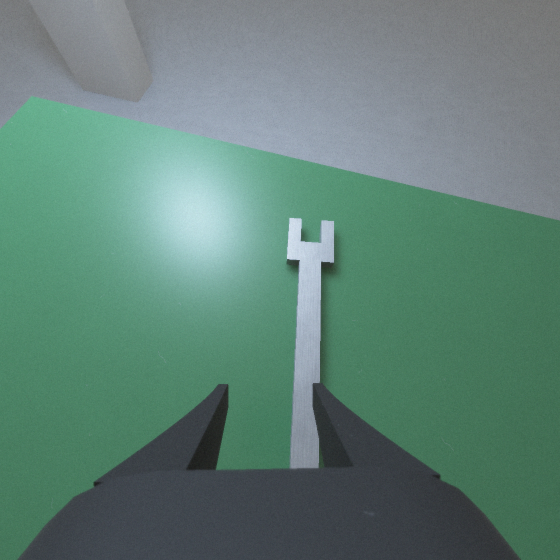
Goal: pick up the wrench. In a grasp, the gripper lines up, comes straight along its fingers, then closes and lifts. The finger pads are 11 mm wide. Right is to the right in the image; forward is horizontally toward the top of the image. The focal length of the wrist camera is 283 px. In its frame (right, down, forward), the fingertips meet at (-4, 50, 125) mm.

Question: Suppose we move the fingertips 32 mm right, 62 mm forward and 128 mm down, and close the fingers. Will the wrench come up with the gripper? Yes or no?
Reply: Yes

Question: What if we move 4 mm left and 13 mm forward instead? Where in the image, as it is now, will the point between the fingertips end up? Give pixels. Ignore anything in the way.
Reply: (262, 363)

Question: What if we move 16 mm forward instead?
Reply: (270, 357)
